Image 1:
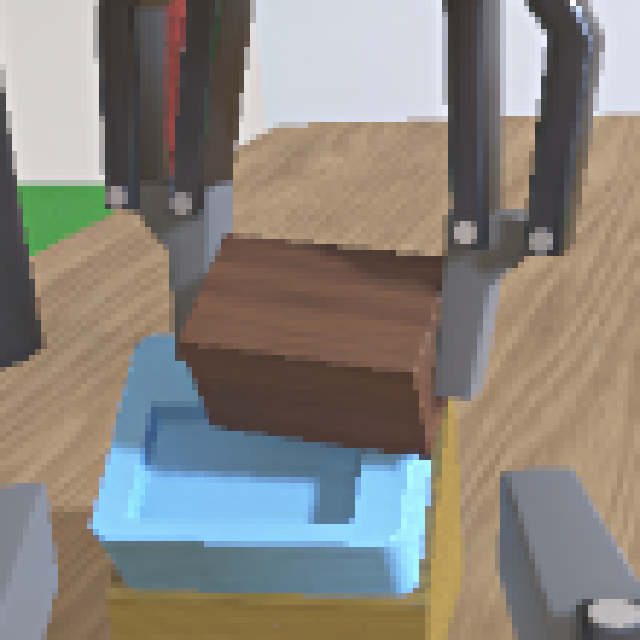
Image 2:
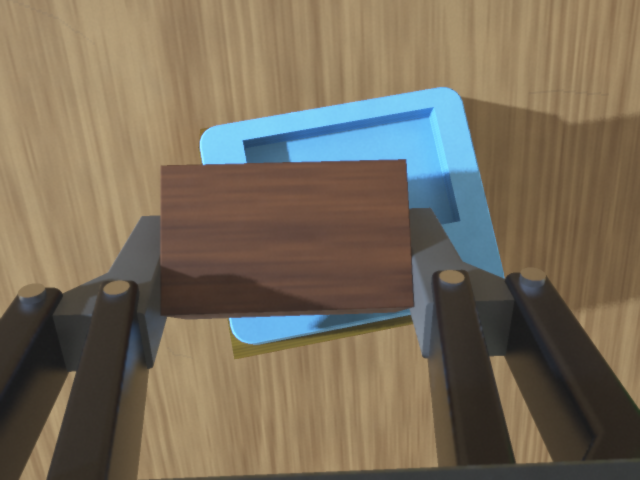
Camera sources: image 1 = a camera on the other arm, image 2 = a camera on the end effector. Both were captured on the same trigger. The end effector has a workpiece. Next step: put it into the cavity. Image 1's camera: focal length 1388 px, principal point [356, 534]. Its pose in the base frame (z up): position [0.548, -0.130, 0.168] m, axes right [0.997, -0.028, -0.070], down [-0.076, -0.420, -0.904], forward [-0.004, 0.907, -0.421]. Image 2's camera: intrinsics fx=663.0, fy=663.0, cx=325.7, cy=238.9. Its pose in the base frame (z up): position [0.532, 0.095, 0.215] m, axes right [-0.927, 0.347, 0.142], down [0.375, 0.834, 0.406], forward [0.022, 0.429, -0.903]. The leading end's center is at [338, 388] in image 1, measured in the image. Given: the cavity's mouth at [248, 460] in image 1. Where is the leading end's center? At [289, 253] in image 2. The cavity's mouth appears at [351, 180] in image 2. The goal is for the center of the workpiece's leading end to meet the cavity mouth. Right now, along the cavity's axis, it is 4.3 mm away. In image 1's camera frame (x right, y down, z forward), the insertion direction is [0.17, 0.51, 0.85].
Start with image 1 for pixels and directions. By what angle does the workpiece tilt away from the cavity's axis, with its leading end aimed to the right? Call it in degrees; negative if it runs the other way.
-1
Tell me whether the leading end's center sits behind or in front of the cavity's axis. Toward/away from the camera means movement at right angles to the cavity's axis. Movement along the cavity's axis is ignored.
behind
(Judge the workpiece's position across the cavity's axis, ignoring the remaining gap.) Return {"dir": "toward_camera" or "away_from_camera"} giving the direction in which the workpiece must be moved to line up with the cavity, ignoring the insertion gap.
{"dir": "toward_camera"}
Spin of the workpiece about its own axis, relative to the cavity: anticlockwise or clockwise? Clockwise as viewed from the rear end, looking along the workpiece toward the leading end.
clockwise
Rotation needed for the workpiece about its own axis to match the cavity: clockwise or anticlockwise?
anticlockwise
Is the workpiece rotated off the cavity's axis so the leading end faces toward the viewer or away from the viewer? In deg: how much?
toward, 1°
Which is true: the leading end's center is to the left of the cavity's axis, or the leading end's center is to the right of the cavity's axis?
right
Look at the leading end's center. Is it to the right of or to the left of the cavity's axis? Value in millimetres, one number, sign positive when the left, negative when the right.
-24
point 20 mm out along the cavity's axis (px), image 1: [226, 408]
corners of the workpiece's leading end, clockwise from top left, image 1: [254, 323], [463, 350], [430, 460], [211, 427]
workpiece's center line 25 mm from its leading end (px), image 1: [319, 315]
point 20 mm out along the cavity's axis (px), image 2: [357, 158]
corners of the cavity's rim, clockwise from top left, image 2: [242, 140], [434, 106], [460, 221], [263, 258]
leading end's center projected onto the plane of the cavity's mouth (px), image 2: [290, 256]
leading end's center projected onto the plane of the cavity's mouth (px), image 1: [341, 400]
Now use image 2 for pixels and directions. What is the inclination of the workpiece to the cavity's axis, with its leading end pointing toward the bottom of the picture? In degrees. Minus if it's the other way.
-1
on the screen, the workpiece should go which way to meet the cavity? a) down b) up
b
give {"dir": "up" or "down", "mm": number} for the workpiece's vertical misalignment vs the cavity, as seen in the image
{"dir": "down", "mm": 20}
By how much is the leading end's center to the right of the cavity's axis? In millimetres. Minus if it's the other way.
-16
